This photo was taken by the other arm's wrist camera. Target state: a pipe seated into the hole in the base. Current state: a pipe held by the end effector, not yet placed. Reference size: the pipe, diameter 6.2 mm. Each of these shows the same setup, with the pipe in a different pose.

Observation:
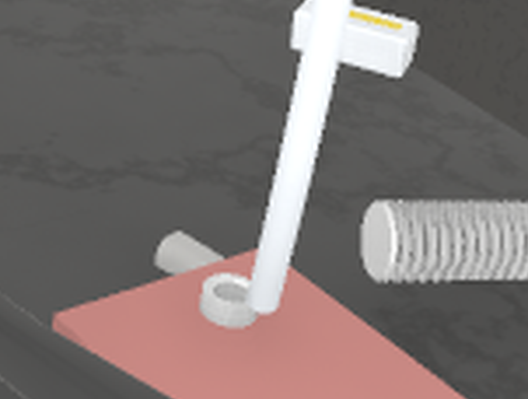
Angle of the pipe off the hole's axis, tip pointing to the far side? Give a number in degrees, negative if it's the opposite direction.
5
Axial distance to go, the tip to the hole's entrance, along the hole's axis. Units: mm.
1.2 mm

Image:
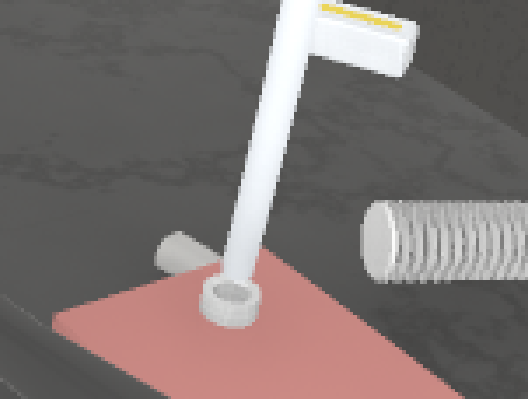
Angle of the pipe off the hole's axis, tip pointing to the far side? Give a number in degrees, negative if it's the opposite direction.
13
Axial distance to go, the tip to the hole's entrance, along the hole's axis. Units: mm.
4.8 mm

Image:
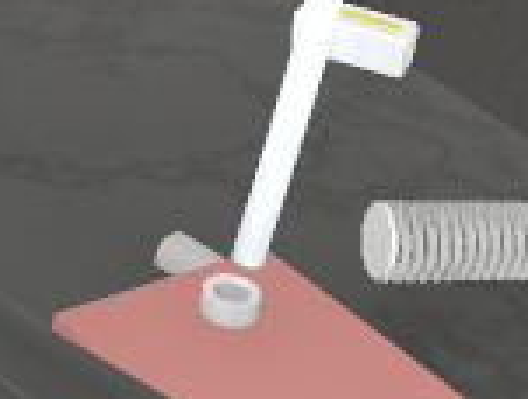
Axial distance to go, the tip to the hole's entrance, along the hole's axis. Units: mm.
8.0 mm

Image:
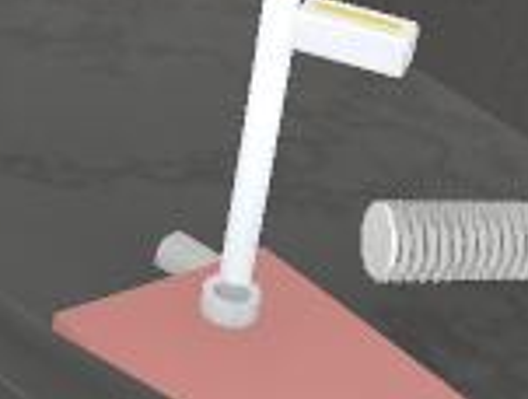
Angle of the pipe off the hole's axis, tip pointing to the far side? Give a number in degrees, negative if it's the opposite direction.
0
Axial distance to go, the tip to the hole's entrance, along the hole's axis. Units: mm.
3.2 mm
